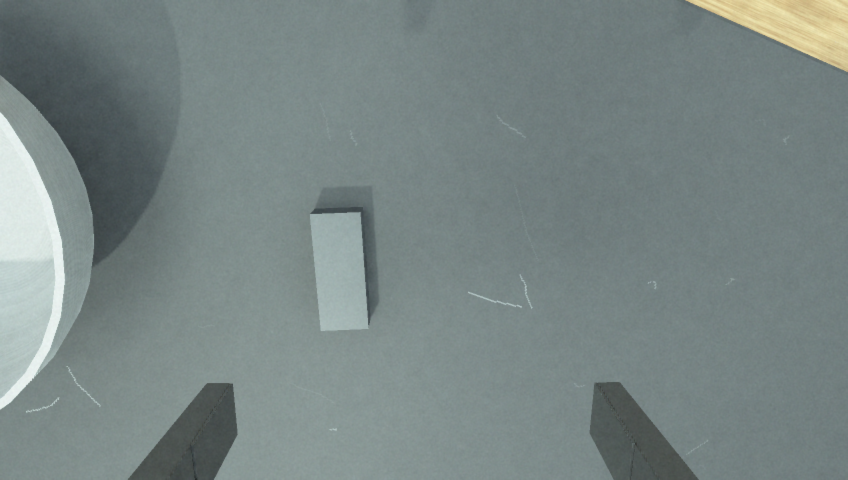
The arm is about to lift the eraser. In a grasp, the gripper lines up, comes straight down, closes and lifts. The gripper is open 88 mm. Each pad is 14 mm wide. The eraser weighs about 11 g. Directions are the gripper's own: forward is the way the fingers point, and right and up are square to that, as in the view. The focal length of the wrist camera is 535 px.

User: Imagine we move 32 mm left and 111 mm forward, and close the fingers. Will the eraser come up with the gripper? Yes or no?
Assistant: Yes

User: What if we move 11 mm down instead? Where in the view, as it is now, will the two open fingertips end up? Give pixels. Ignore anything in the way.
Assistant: (239, 446) and (588, 444)

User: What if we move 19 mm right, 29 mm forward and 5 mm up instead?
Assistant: (331, 339) and (626, 338)
